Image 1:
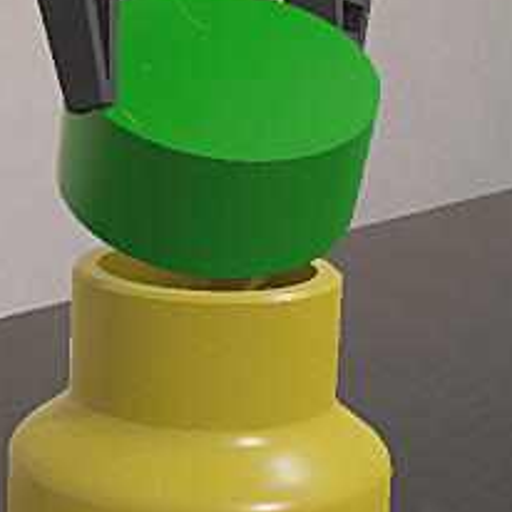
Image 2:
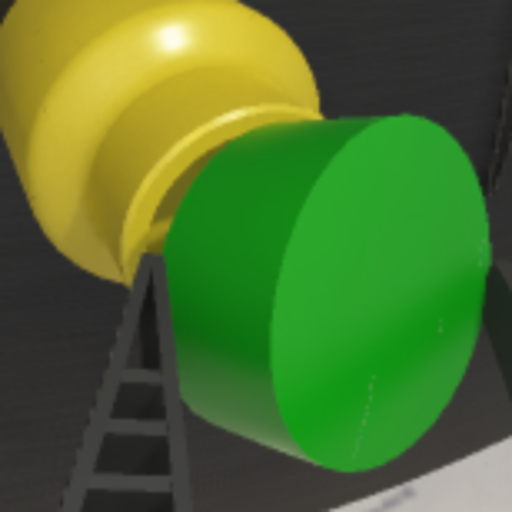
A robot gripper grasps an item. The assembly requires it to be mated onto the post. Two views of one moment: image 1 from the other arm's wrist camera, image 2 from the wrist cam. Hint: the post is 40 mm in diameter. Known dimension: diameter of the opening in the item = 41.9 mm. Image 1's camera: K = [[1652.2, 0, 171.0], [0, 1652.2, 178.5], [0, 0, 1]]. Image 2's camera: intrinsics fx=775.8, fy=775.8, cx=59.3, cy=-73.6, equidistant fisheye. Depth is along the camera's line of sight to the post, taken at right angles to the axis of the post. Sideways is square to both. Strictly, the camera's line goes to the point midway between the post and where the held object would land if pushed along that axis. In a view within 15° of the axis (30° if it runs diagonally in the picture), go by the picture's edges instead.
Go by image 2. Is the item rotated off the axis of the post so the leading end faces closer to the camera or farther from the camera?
farther
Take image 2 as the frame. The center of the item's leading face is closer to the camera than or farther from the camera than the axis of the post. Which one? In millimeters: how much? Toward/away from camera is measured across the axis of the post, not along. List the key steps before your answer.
Image 2: leading end at (282, 278), post at (249, 228)
Image 1: leading end at (205, 182), post at (207, 265)
Let g be the gap along the axis, d the offset away from image 2's camera, and s the offset to the right in image 2
s ≈ -1.2 mm
In image 2 it looks 8.5 mm out along the axis: 0.65 g + 0.76 d + 0.01 s = 8.5
In image 1 it looks 12.3 mm out along the axis: 0.98 g - 0.01 d - 0.22 s = 12.3
Solving: g = 12.3 mm, d = 0.7 mm
Answer: farther, 0.7 mm
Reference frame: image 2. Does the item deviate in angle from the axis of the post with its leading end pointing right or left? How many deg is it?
left, 27°
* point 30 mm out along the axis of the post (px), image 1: (215, 64)
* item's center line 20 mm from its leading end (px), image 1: (224, 69)
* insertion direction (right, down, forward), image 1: [-0.04, 0.99, 0.17]
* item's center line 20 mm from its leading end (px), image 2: (398, 296)
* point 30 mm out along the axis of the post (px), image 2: (352, 343)
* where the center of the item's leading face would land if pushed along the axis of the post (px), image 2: (245, 236)
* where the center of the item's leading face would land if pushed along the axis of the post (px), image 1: (202, 263)
